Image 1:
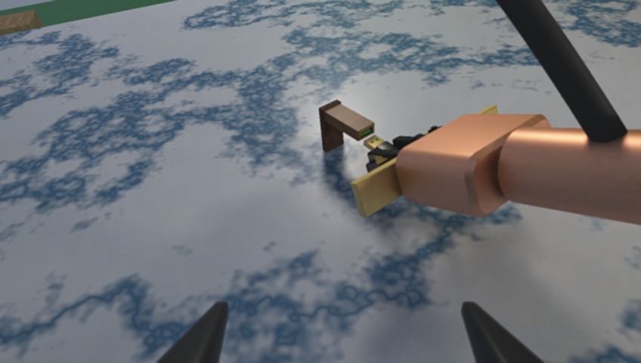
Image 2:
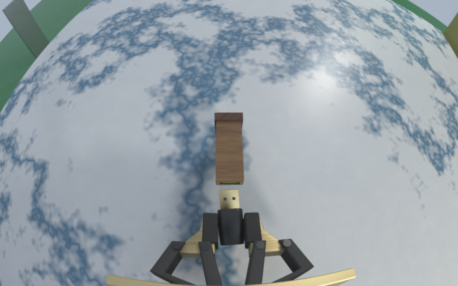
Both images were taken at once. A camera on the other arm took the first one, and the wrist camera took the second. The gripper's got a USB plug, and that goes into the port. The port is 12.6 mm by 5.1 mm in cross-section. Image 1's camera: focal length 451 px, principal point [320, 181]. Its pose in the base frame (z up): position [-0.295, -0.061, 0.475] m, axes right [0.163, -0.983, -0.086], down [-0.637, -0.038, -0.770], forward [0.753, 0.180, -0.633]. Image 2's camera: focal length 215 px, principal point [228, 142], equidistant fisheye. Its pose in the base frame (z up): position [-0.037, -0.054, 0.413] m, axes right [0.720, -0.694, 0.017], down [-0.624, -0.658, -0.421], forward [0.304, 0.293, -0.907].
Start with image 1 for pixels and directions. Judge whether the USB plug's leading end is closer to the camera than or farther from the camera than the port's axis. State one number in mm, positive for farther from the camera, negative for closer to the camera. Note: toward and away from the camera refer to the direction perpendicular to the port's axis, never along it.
+3.2
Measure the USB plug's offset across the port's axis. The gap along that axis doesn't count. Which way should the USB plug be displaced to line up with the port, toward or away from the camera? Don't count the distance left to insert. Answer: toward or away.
toward
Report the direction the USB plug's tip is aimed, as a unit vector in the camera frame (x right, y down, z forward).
[-0.65, -0.52, 0.55]
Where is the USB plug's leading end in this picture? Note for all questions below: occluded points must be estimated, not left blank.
[368, 139]
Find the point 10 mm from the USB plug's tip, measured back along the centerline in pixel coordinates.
[378, 146]
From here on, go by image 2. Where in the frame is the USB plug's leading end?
[228, 189]
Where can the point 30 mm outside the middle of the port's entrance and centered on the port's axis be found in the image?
[230, 233]
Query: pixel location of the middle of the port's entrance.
[229, 183]
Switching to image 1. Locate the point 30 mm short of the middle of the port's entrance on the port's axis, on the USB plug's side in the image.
[395, 148]
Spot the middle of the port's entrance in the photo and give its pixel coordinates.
[366, 132]
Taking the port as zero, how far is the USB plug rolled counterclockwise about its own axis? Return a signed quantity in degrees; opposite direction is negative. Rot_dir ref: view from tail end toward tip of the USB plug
-1
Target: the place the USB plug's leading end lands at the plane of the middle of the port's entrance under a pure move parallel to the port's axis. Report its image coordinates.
[366, 138]
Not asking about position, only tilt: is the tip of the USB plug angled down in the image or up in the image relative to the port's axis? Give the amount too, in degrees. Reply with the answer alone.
2° up
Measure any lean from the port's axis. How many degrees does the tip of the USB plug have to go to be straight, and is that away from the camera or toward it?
6°, away from the camera
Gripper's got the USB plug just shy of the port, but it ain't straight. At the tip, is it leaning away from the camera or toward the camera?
Toward
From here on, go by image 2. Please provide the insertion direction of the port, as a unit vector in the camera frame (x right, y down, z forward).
[-0.02, -0.91, 0.42]
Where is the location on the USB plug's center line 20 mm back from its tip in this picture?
[230, 221]
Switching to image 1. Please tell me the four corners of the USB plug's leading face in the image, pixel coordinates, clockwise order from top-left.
[363, 140], [374, 134], [374, 138], [363, 145]
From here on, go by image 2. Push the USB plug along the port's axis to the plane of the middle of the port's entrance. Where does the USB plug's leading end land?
[228, 185]
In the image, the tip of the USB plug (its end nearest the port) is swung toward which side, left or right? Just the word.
left
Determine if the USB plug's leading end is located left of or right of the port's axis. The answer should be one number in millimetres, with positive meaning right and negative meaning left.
-0.7
